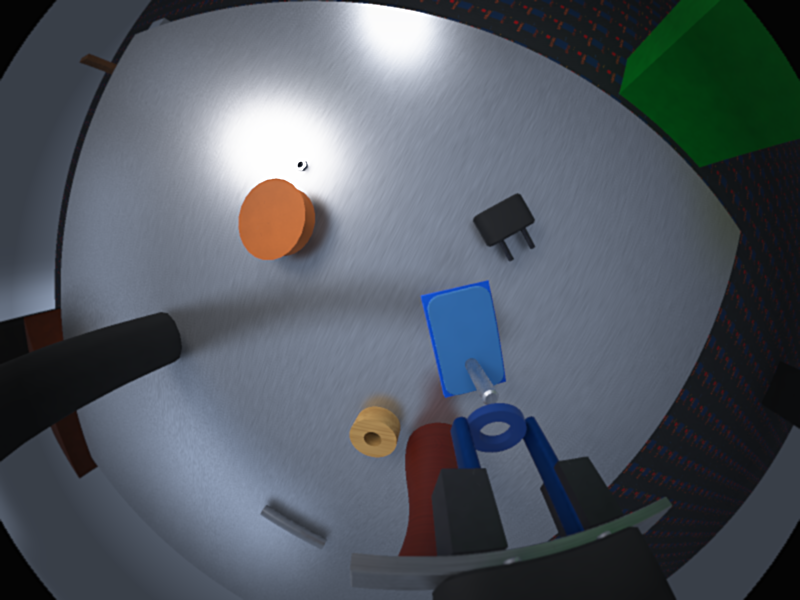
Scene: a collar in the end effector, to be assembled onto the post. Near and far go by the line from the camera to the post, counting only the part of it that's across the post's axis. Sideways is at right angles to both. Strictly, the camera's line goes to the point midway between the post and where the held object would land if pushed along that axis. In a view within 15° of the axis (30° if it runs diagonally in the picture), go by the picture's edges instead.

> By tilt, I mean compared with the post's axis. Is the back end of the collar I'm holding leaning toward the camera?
No.
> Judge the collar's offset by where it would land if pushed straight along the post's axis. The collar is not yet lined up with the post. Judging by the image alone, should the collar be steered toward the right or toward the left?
Toward the right
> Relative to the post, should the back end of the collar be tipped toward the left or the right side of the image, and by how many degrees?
Toward the right side, 13.4 degrees
